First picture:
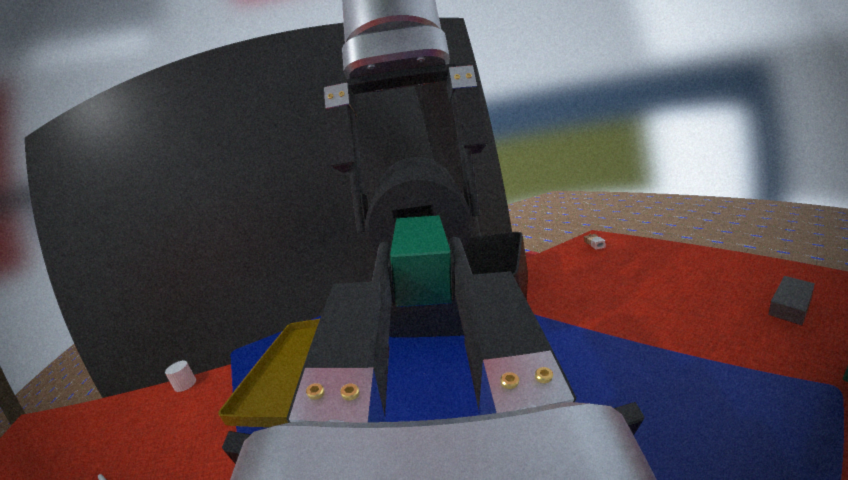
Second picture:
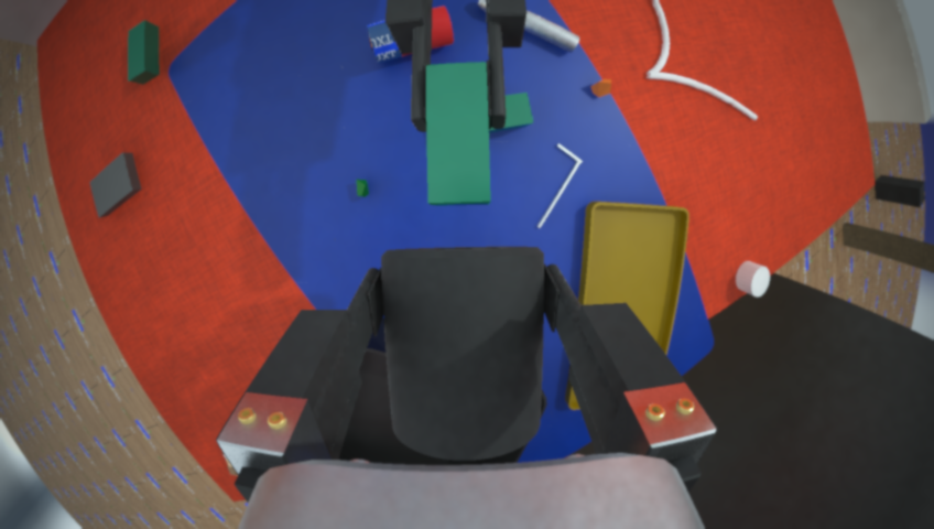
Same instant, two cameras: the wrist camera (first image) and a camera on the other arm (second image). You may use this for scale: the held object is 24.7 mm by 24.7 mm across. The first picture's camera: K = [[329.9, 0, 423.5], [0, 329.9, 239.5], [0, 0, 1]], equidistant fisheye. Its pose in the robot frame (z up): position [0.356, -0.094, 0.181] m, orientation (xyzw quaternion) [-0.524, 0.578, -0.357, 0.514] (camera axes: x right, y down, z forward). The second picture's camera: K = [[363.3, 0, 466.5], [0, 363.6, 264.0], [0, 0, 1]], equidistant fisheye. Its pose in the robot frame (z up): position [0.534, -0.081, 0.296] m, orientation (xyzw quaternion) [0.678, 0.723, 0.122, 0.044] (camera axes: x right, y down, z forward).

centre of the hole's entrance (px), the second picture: (467, 248)
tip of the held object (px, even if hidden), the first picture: (419, 236)
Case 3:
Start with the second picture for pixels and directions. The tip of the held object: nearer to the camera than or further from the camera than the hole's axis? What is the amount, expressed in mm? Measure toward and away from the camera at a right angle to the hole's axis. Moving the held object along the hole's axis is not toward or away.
further, 0.1 mm
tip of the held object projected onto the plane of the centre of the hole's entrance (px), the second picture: (462, 248)
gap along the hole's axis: 18.7 mm
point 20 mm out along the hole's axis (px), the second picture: (466, 201)
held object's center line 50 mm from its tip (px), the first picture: (421, 271)
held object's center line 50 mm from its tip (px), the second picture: (458, 92)
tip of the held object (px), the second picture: (461, 204)
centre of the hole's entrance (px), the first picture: (414, 226)
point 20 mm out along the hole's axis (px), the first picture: (415, 238)
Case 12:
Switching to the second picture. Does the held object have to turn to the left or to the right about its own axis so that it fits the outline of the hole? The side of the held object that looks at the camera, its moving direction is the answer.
right
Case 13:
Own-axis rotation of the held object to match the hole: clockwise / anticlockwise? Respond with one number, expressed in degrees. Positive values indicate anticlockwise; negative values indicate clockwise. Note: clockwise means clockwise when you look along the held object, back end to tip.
4
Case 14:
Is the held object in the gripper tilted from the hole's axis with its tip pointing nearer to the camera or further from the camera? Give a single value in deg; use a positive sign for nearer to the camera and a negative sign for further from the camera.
-4
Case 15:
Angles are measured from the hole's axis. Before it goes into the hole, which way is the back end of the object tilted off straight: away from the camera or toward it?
The back end is tilted 4° toward the camera.
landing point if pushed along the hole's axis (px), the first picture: (418, 225)
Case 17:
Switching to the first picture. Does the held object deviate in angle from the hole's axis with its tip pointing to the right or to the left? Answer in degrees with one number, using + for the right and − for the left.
0
